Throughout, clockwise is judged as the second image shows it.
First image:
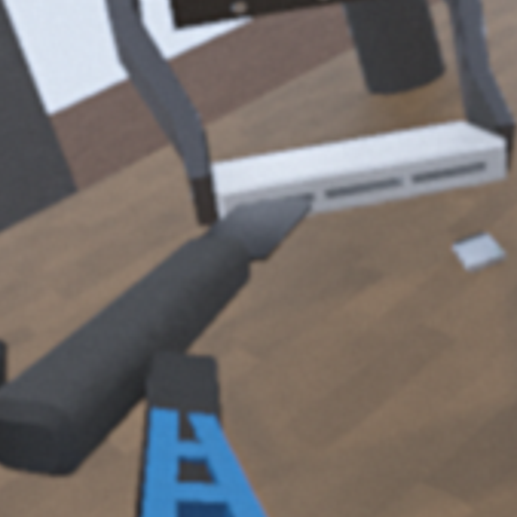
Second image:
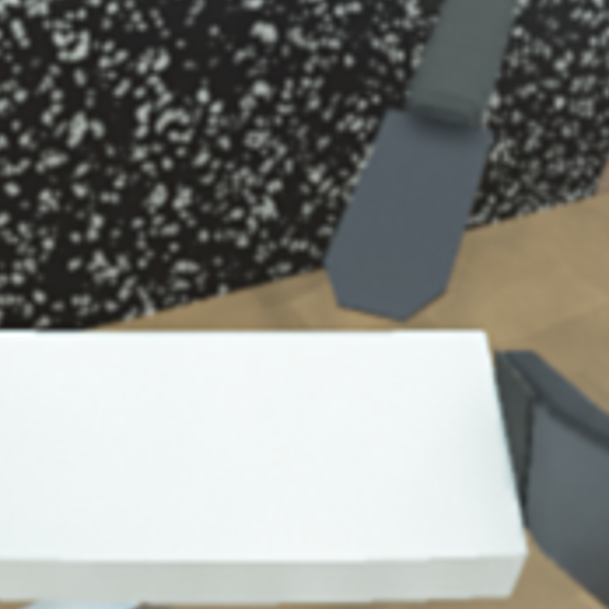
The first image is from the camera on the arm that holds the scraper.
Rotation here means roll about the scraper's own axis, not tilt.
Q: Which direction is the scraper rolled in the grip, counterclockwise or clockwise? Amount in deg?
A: 12° clockwise
